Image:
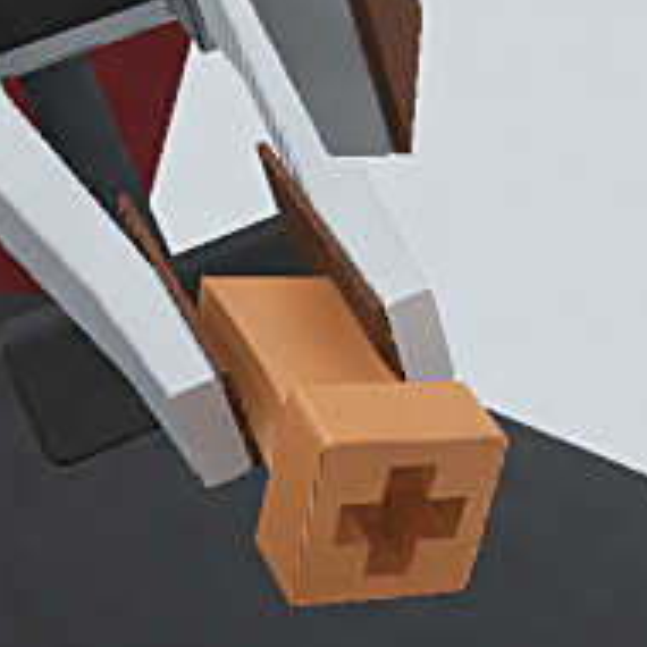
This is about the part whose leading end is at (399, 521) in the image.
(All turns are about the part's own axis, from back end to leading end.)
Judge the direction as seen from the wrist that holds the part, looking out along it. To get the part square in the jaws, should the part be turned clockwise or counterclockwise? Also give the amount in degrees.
Clockwise, 26°
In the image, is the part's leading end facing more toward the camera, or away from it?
Toward
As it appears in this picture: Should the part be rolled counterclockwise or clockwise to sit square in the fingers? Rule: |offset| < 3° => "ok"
Counterclockwise
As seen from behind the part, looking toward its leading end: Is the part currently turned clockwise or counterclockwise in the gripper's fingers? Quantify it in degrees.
Counterclockwise, 26°
